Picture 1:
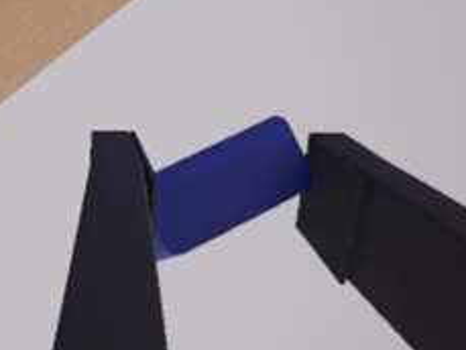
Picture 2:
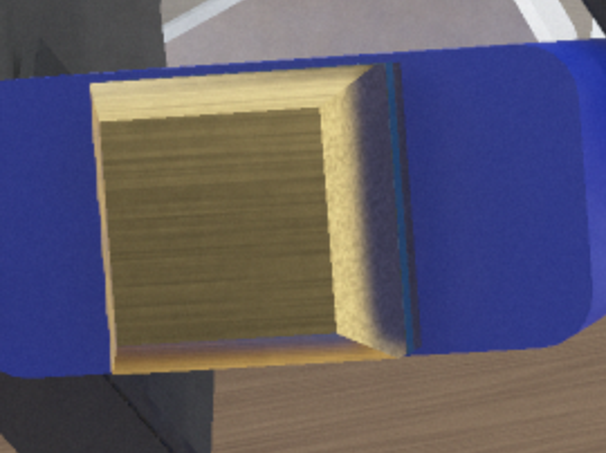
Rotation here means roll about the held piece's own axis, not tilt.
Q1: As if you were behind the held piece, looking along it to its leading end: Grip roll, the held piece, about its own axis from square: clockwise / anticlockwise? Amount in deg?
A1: 25 deg anticlockwise
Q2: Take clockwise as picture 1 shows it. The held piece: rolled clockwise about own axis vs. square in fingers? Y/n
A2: No
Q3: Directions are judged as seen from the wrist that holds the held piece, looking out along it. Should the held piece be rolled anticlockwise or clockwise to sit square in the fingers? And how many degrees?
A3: 25 deg clockwise
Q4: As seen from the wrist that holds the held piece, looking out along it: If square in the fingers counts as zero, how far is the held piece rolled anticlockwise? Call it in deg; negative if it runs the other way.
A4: 25
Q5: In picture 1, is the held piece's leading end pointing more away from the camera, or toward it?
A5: Away
